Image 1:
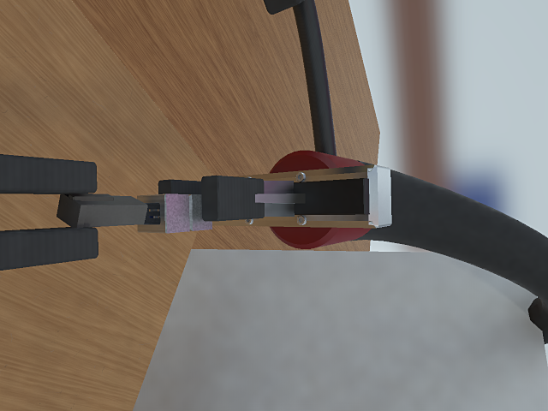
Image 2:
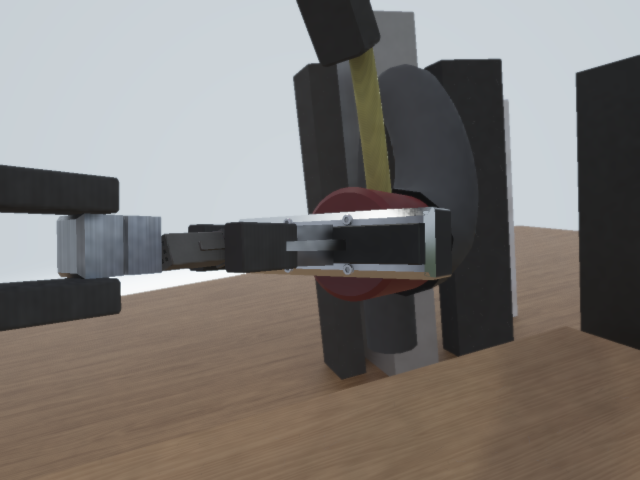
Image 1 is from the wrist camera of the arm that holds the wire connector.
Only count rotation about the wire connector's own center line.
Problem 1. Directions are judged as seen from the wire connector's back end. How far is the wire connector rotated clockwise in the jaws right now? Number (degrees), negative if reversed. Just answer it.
20

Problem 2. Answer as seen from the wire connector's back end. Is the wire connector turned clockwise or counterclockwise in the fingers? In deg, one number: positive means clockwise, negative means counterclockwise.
20

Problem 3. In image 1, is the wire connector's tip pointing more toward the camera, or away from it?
Away

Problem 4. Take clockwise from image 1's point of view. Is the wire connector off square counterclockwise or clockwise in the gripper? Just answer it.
Clockwise
